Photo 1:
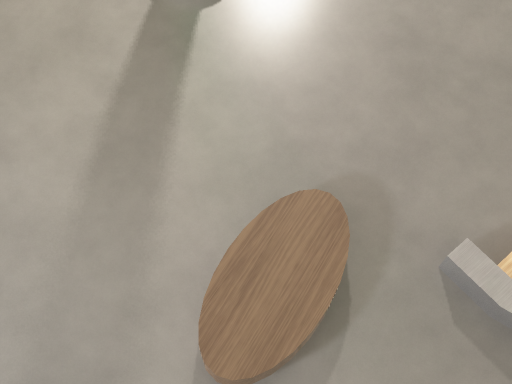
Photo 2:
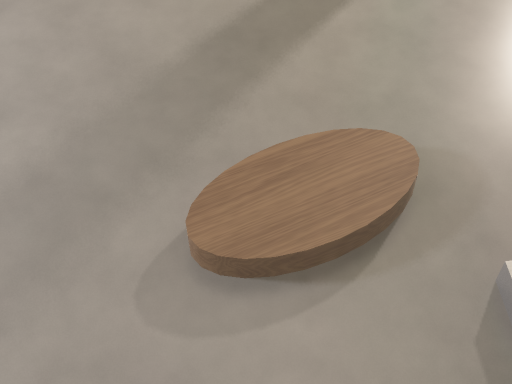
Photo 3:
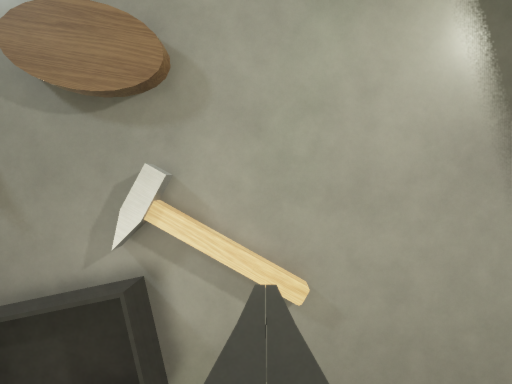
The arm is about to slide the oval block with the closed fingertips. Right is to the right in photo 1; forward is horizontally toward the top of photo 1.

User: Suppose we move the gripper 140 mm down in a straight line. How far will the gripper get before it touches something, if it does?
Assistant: All the way
